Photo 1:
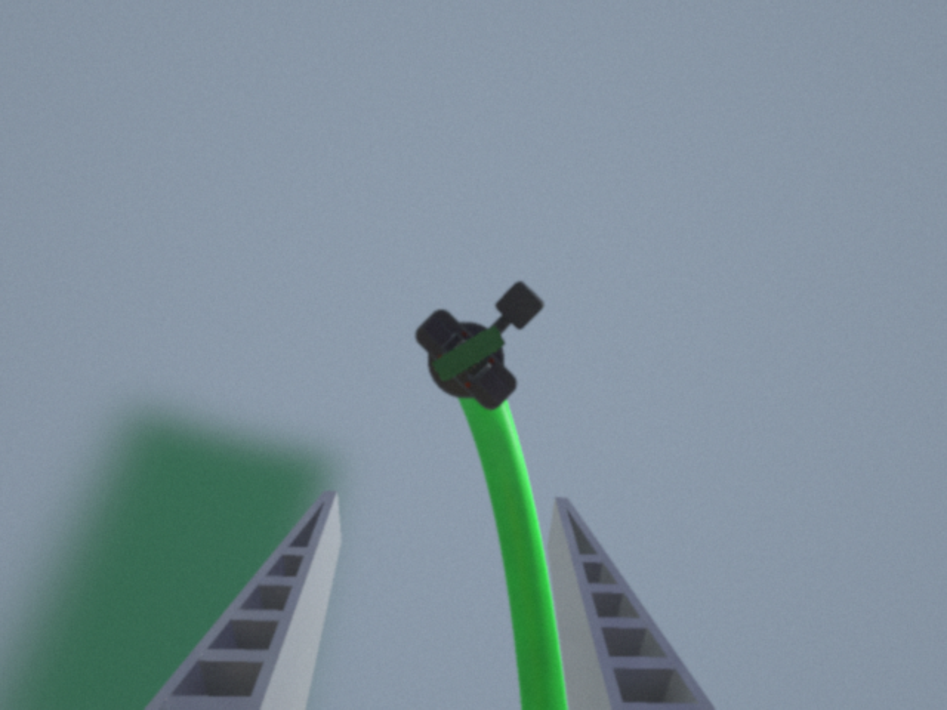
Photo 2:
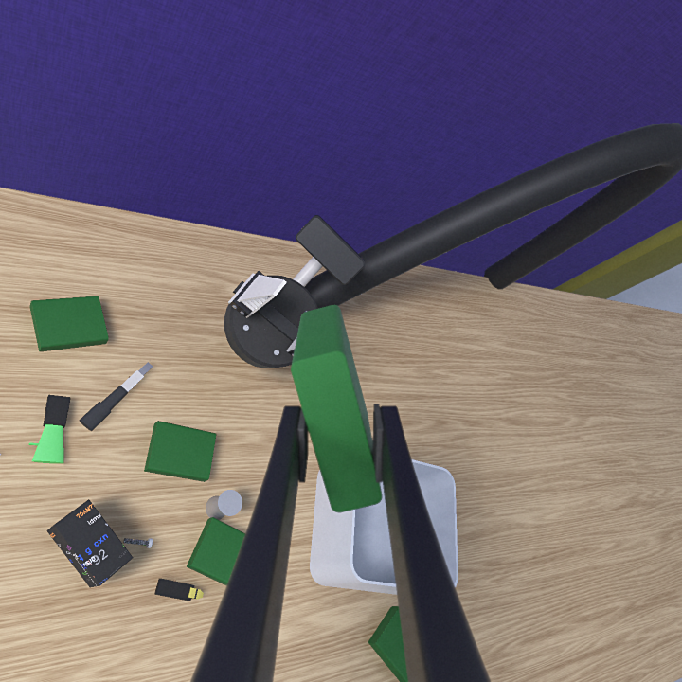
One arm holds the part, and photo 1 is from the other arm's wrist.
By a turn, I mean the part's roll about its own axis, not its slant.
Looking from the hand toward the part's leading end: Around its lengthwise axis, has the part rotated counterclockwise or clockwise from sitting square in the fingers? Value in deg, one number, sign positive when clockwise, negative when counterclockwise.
-14.3

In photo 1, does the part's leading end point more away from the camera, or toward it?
Toward

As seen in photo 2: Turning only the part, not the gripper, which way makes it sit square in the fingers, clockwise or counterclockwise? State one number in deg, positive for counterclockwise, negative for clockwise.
-14.3

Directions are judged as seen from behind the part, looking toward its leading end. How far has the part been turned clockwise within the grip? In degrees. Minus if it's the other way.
-14.3
